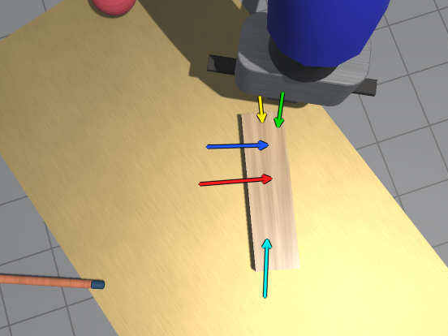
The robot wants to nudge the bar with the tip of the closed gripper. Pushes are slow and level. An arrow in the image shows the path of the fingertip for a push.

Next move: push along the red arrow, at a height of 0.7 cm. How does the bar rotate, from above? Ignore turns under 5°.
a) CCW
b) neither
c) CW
c
